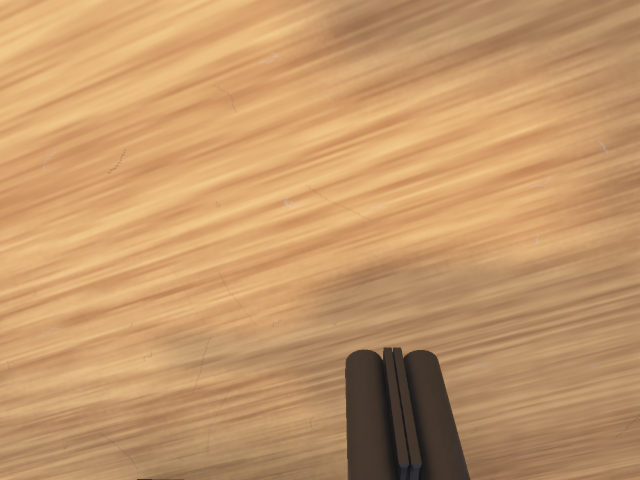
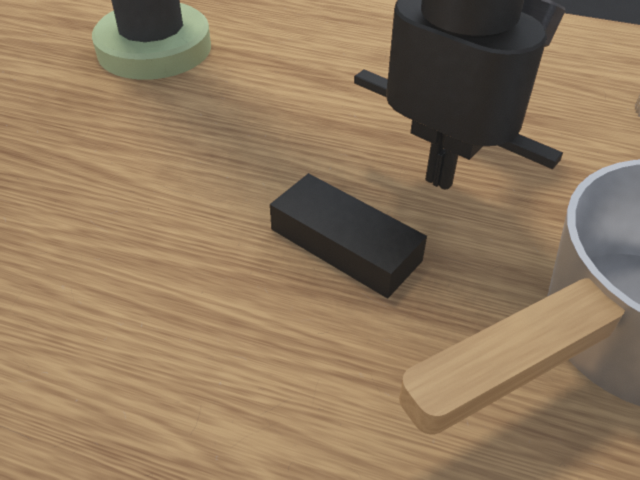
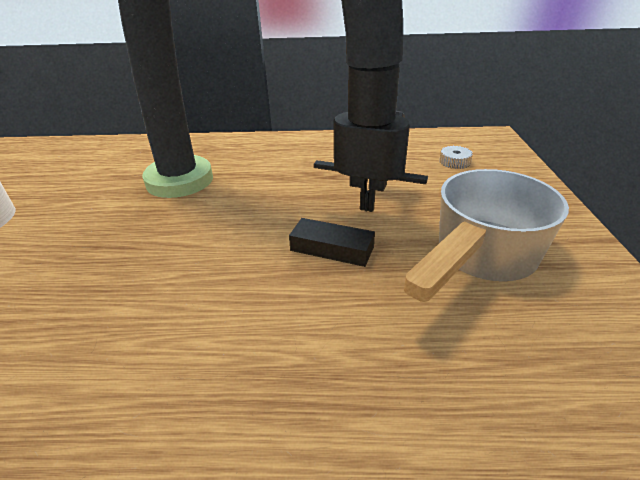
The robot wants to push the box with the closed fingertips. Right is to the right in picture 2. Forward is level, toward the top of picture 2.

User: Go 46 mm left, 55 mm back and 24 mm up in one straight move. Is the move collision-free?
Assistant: Yes
